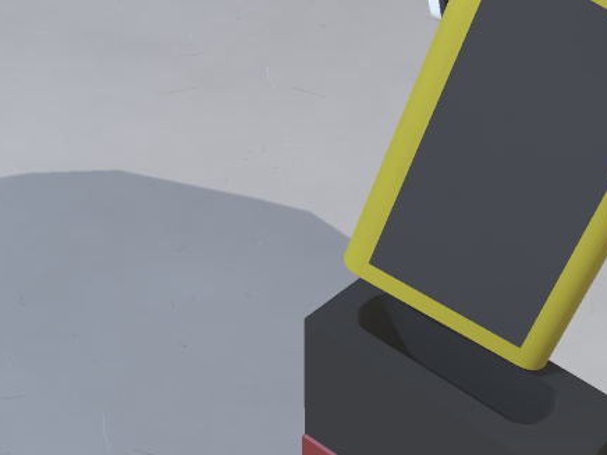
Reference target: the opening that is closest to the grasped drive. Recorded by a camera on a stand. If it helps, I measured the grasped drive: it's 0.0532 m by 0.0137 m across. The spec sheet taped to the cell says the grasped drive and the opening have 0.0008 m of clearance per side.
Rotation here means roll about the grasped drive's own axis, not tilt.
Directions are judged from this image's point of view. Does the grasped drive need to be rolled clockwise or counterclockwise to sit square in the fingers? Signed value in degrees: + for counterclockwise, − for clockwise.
-20
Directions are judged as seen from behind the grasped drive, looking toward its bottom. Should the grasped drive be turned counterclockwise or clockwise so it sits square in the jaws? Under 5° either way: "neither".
clockwise
